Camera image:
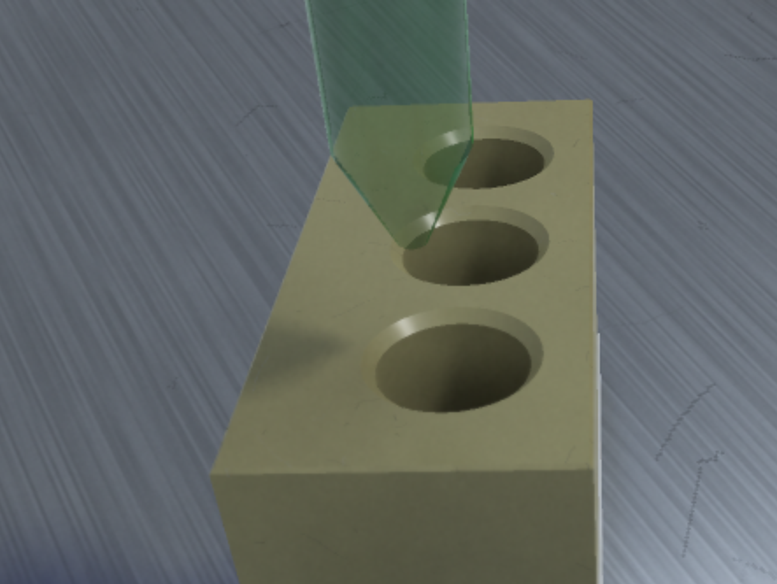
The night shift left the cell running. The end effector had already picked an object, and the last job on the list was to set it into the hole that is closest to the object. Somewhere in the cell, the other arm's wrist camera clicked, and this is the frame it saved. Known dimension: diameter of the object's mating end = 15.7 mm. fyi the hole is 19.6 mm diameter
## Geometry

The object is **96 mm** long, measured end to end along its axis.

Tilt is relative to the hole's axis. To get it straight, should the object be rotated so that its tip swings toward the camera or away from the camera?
Toward the camera
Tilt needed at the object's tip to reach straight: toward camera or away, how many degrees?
Toward, 11.9°
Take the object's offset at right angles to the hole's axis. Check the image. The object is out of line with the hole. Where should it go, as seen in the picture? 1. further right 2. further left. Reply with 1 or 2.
1
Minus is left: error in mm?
-3.1 mm
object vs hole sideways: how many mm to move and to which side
3.1 mm, right
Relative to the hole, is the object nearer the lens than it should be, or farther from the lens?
Farther
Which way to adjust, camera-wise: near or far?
Near.
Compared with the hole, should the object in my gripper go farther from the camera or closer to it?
It should go closer to the camera.
